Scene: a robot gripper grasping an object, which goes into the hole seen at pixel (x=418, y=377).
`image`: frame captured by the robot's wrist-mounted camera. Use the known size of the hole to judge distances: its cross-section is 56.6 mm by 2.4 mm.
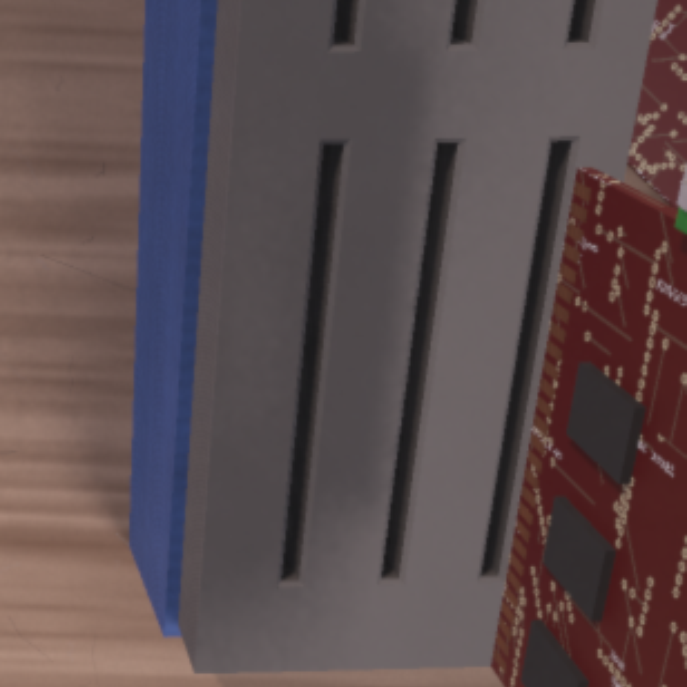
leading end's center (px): (537, 436)
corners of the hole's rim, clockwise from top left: (439, 144), (459, 144), (400, 580), (382, 580)
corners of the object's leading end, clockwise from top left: (574, 175), (591, 175), (505, 659), (491, 659)
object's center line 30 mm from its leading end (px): (672, 571)
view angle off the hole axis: 27.7°
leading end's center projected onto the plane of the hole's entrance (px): (448, 350)
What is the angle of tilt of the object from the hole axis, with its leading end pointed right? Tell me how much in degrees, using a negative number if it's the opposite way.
0.6
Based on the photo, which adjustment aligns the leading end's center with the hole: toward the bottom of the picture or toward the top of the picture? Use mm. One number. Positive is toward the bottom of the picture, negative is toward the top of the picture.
3.4
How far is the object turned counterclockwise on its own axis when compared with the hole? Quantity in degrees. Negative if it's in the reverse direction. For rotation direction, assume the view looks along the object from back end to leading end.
0.0
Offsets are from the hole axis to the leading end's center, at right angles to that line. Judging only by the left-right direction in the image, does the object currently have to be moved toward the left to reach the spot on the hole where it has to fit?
Yes
